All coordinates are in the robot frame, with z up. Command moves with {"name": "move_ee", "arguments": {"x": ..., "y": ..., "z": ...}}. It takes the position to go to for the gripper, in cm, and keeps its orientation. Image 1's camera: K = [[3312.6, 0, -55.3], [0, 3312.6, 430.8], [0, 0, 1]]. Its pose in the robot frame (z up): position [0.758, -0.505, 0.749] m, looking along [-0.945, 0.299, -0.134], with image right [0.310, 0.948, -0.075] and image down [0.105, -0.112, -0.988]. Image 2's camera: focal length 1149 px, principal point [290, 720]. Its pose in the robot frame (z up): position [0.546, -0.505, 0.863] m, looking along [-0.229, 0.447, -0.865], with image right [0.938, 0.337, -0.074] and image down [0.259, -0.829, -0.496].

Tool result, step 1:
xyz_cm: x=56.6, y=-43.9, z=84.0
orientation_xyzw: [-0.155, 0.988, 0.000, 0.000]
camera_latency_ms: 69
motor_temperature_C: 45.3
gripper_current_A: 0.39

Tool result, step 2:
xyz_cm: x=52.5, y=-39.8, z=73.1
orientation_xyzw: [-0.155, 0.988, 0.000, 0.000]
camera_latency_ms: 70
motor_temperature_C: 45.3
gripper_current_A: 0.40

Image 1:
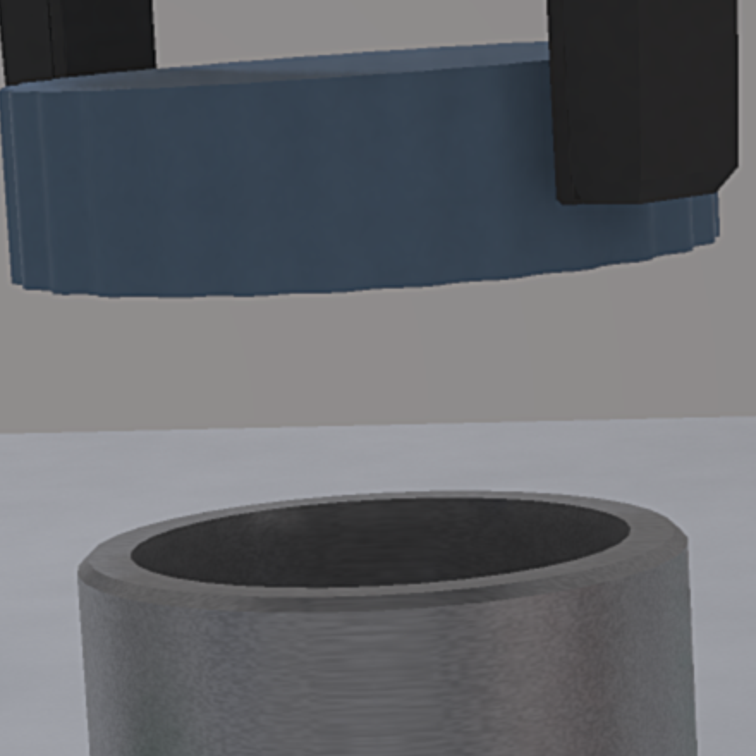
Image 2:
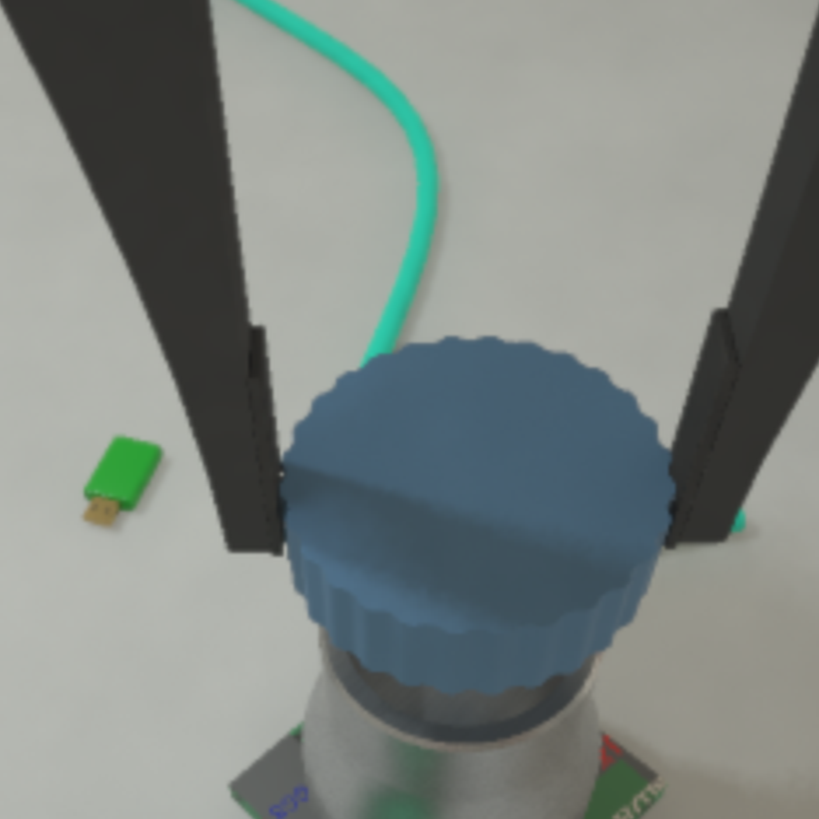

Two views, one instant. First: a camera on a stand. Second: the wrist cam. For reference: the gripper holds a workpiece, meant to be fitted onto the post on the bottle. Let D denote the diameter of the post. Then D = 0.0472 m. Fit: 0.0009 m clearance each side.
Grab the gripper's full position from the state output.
x=52.5, y=-39.8, z=73.1
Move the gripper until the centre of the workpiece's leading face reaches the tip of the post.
{"name": "move_ee", "arguments": {"x": 52.5, "y": -39.8, "z": 70.9}}
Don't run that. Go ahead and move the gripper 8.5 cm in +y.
{"name": "move_ee", "arguments": {"x": 52.5, "y": -31.3, "z": 73.1}}
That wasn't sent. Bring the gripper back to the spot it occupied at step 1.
{"name": "move_ee", "arguments": {"x": 56.6, "y": -43.9, "z": 84.0}}
